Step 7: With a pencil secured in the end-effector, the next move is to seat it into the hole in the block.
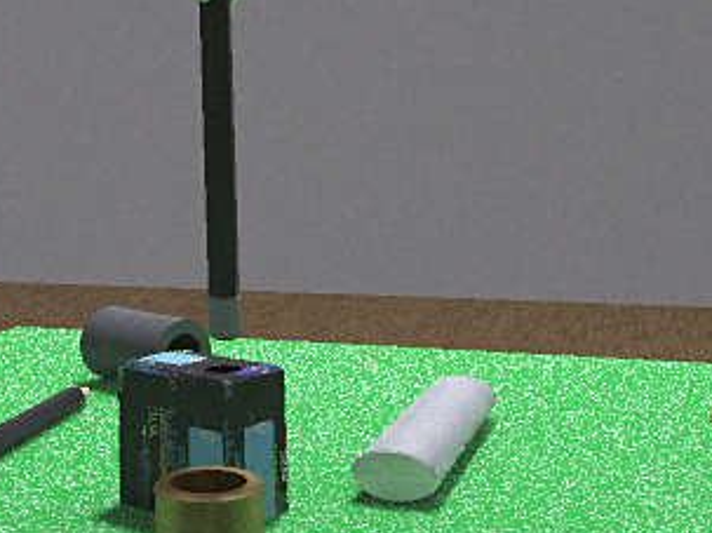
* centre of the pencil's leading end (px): [225, 336]
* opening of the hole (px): [224, 369]
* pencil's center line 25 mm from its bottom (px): [223, 258]
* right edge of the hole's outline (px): [242, 368]
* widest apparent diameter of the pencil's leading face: 26 px
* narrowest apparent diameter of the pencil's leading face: 7 px
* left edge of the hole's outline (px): [206, 369]
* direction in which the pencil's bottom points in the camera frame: [0.03, 1.00, -0.01]
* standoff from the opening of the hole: 9.0 mm
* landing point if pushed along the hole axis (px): [226, 365]
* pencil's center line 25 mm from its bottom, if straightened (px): [223, 257]
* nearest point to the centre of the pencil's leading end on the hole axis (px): [223, 339]
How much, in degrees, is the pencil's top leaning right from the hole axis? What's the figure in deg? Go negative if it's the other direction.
0
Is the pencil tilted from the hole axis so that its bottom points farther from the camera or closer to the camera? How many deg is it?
5° farther
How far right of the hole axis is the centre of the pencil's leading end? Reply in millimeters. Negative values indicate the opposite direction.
0.6
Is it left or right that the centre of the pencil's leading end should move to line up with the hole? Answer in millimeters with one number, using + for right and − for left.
-0.6
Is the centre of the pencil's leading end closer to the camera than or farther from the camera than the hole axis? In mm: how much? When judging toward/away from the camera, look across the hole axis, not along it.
Unclear from this view: somewhere between 2.0 mm closer and 13.0 mm farther. A closer look or another angle would help.
